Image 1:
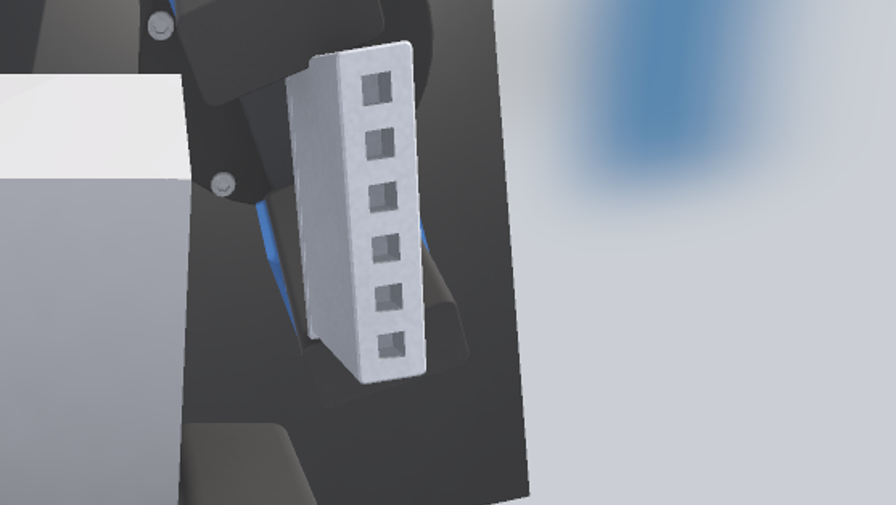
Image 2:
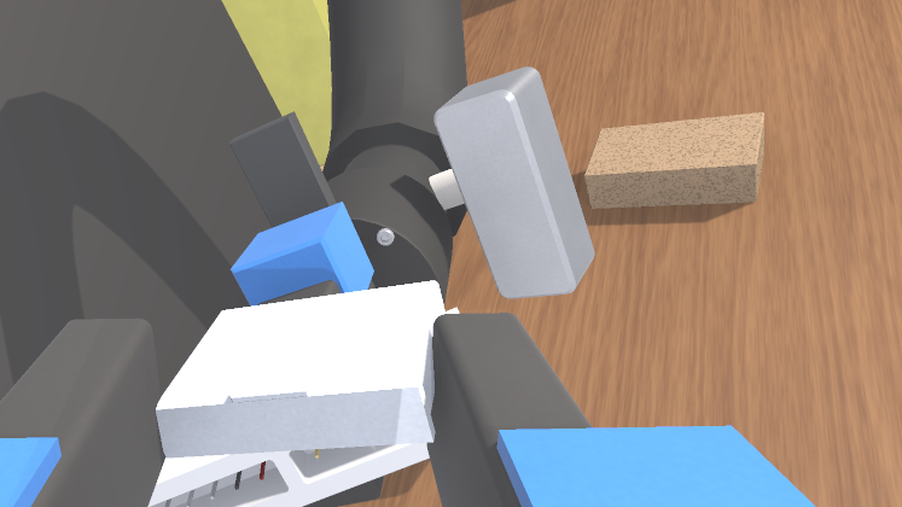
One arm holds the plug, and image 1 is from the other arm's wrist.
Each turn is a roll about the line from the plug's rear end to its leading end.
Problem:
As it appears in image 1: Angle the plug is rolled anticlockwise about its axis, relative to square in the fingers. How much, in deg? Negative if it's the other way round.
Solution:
-16.3
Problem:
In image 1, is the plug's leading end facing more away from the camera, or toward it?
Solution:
toward
